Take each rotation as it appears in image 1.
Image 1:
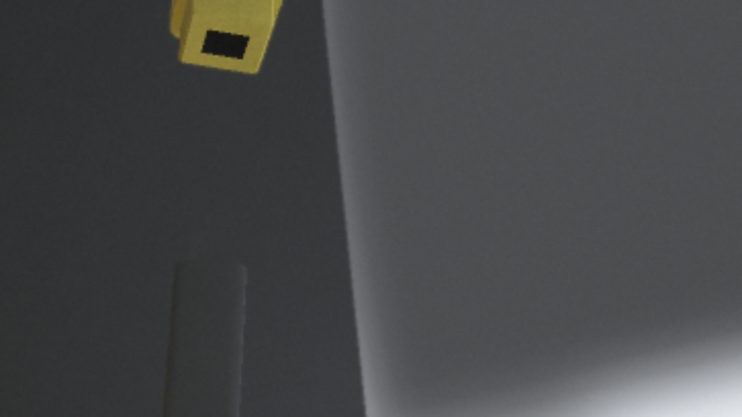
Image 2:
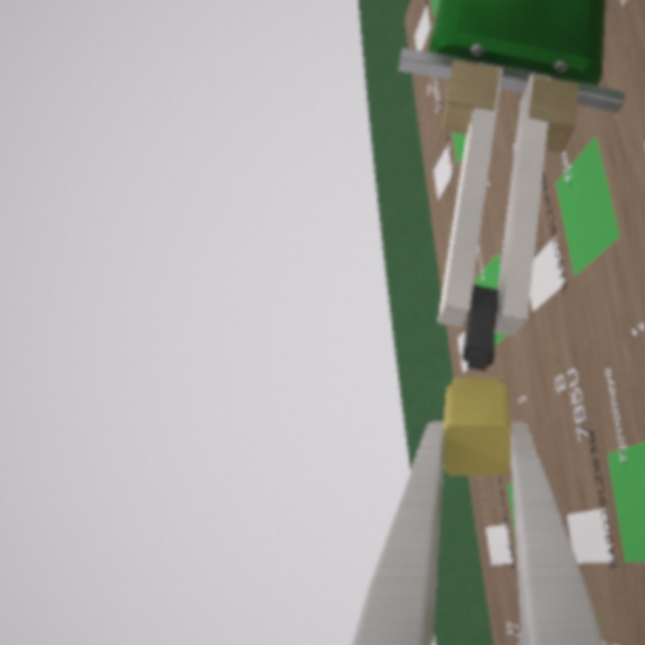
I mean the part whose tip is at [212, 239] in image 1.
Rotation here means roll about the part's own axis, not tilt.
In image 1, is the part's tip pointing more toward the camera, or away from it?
away

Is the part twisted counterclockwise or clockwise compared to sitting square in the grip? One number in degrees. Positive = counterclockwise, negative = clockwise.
0
